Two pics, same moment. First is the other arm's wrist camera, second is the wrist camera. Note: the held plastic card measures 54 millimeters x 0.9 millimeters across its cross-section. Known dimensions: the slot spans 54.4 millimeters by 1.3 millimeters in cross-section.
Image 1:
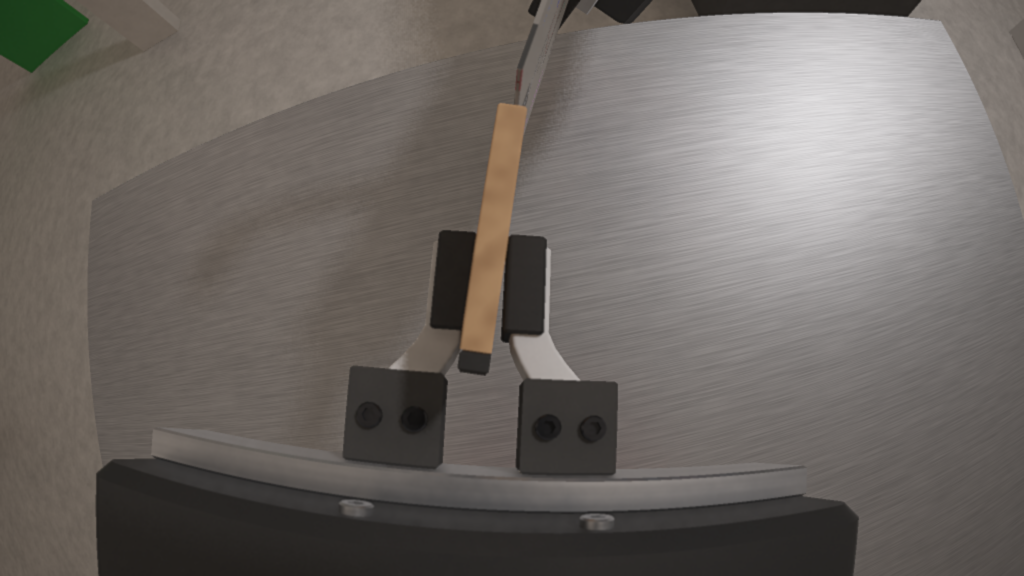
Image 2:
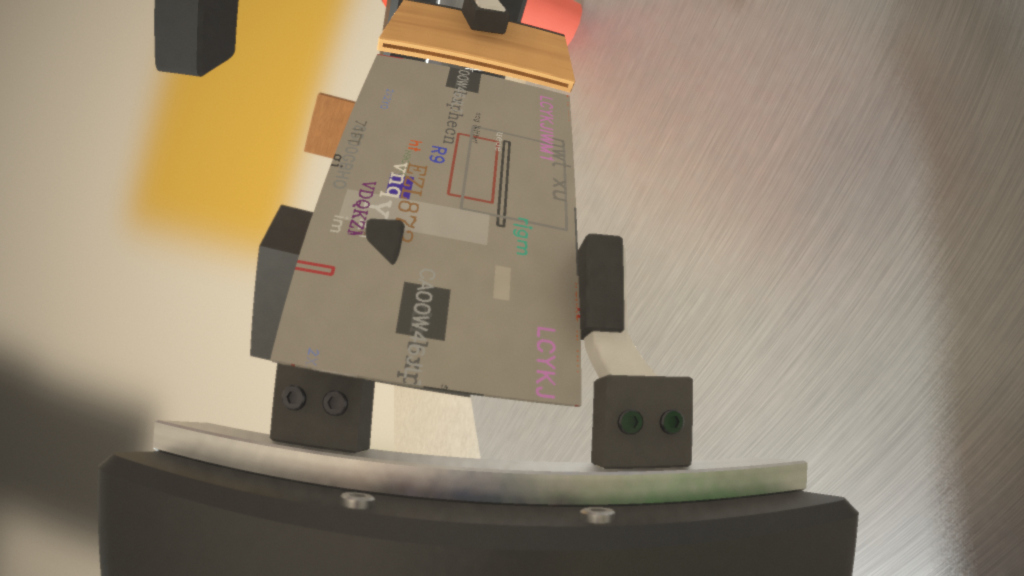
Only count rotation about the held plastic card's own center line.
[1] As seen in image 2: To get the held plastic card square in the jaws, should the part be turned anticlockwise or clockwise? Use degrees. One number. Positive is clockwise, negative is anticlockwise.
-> -11
